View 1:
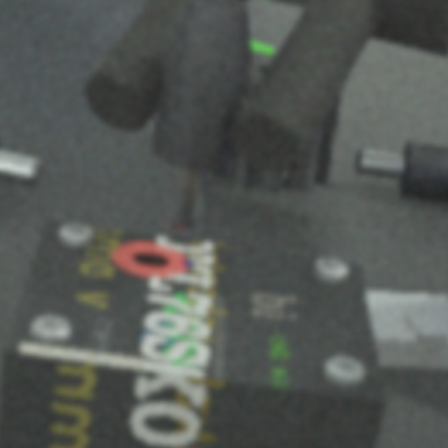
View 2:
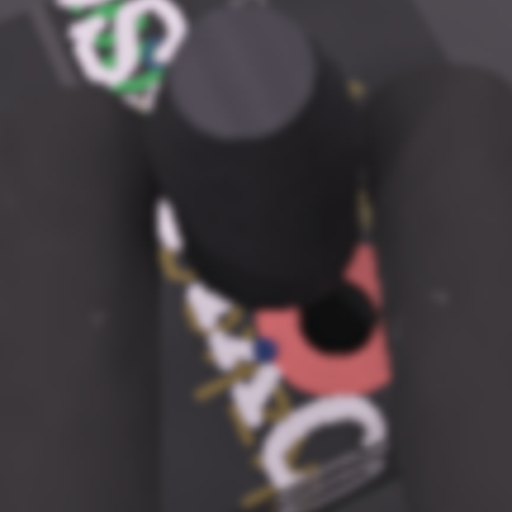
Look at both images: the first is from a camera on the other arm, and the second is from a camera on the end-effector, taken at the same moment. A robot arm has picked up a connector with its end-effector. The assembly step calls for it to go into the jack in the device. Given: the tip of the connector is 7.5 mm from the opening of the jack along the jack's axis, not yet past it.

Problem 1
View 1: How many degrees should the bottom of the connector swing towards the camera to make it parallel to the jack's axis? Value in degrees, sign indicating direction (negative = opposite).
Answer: +1

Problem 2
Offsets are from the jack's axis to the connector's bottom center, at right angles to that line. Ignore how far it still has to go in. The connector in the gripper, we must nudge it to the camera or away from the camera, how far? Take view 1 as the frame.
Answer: Away from the camera, 2 mm.

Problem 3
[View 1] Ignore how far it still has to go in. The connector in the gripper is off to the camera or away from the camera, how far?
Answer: To the camera, 2 mm.

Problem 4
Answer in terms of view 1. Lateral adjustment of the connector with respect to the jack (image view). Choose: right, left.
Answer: Left

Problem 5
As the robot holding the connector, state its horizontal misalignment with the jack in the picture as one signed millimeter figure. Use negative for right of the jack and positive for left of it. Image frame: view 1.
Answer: -3 mm

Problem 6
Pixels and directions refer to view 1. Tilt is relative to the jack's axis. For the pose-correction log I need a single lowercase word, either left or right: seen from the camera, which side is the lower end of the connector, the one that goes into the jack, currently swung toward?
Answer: left
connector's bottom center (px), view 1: [179, 223]
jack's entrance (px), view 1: [150, 259]
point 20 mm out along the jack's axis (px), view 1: [166, 136]
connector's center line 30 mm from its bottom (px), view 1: [214, 31]
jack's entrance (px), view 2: [337, 317]
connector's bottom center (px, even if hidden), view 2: [280, 276]
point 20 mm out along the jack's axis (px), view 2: [341, 221]
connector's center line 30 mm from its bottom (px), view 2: [247, 104]
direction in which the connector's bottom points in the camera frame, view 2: [0.06, 0.53, 0.85]
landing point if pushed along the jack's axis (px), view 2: [282, 309]
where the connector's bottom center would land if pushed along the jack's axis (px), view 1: [172, 269]

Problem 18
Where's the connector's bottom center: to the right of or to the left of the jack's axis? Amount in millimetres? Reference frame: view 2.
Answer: left, 4 mm

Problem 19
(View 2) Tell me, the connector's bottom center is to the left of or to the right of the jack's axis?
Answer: left
